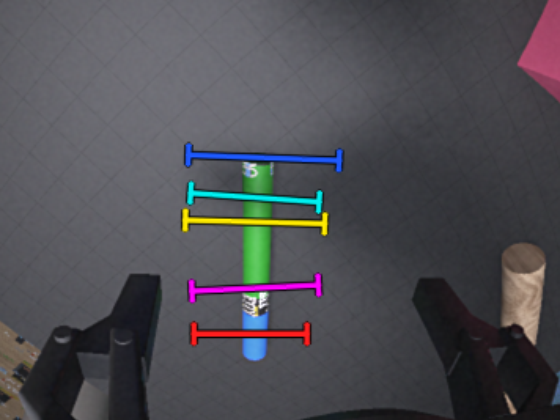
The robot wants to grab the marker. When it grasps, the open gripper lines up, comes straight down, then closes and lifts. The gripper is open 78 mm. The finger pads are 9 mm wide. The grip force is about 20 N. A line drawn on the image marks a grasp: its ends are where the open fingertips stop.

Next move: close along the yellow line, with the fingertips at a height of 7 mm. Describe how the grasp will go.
It's held firmly, and lifts cleanly.
